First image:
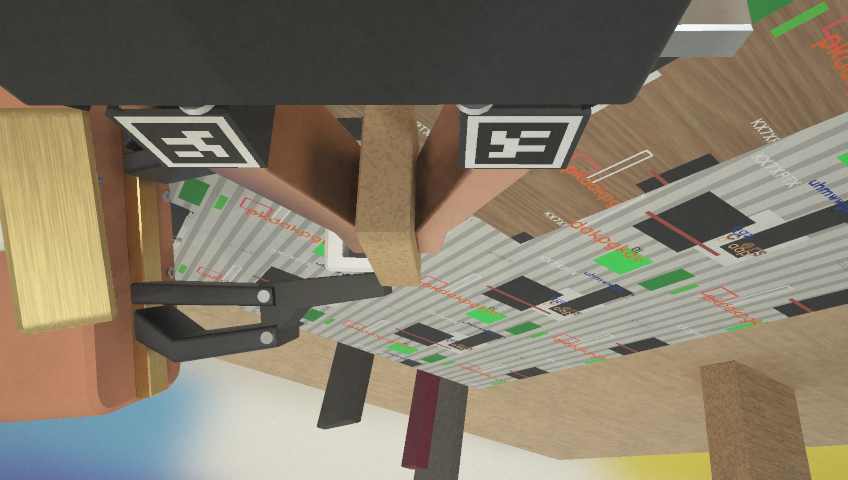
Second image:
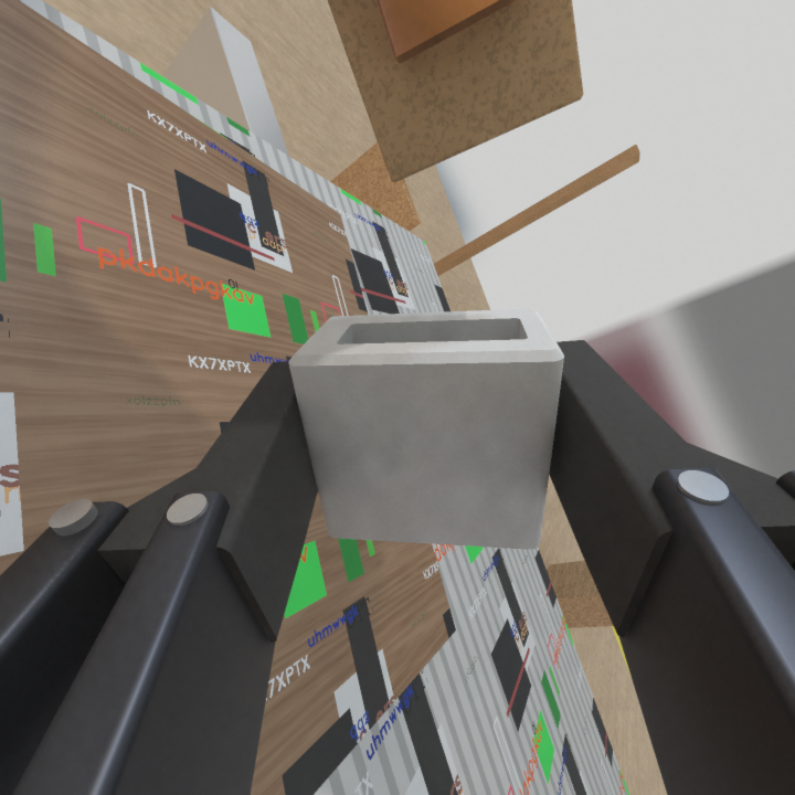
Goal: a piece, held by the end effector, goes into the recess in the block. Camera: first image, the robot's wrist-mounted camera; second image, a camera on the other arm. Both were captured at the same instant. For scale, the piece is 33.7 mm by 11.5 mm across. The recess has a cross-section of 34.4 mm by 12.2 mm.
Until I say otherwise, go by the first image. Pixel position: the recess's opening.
(360, 209)
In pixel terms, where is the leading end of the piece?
(402, 231)
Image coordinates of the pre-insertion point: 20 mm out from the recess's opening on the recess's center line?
(355, 203)
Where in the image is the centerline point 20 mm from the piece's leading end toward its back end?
(396, 205)
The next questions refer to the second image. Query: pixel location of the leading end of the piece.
(479, 143)
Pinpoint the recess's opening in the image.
(430, 330)
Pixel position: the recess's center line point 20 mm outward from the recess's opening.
(425, 216)
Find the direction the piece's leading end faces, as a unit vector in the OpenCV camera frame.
[0.37, 0.80, 0.47]
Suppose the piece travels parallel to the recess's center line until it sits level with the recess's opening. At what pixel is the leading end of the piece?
(477, 306)
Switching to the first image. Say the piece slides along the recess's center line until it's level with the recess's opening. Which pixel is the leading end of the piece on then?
(403, 236)
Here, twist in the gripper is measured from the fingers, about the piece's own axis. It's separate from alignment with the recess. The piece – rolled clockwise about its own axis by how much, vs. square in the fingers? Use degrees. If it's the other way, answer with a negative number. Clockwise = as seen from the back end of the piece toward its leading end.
0
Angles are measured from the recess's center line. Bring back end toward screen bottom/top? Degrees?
Toward screen bottom, 17°
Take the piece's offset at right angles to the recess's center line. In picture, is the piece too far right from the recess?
Yes
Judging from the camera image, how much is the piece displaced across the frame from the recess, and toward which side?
15.1 mm toward the right
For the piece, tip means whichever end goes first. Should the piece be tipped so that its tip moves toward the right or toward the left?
Its tip should move toward the left.
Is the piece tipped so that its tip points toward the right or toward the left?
Its tip points toward the right.
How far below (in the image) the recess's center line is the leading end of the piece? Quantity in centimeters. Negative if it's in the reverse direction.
0.96
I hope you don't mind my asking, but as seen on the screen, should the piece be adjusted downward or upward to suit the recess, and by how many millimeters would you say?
Upward, 9.6 mm
